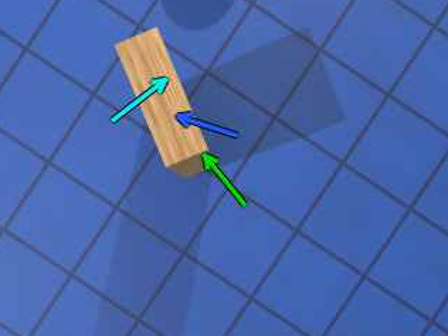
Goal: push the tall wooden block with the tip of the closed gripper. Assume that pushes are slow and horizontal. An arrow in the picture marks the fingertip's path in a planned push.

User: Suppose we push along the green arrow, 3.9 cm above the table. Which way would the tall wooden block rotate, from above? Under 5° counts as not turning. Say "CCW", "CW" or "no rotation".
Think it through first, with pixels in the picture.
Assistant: The push goes from [244, 204] to [204, 155].
In the picture, it goes mostly up.
The center of mass is at [173, 117]. Projected to the push's height, it's at [176, 122].
The push's line passes through the center of mass.
Pushing up, through the center of mass, slides it with almost no turn.
Answer: no rotation
